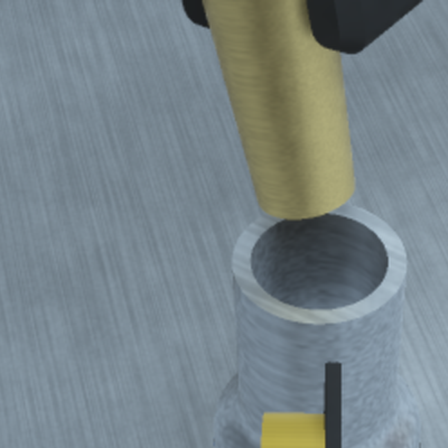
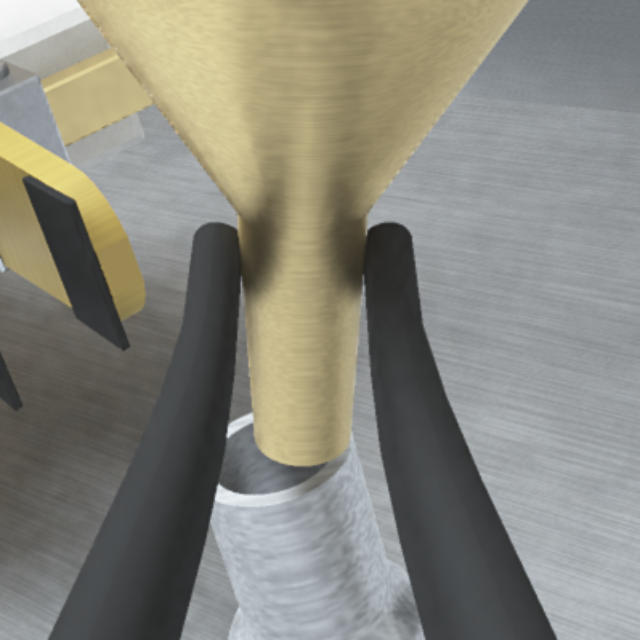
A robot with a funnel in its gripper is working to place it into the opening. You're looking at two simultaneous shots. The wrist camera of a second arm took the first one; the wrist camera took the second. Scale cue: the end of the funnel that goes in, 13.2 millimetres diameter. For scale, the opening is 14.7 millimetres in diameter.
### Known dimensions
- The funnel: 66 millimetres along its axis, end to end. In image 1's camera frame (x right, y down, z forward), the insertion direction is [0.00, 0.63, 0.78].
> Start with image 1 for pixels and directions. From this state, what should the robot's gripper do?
Tilt the funnel's rear end 10° right and 10° closer to the camera, pivoting on its bottom. Move the funnel 1.5 mm right and 5.8 mm closer to the camera. Then slide it straight in.
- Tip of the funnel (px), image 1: (306, 191)
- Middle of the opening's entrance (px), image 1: (319, 260)
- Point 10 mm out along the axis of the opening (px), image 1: (320, 188)
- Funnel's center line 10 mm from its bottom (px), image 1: (290, 107)
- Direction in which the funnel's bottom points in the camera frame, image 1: [0.17, 0.74, 0.65]
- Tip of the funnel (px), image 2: (302, 435)
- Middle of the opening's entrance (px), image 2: (273, 453)
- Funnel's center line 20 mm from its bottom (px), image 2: (302, 281)
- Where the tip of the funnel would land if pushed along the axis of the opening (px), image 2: (312, 466)
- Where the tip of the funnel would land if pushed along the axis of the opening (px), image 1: (306, 222)
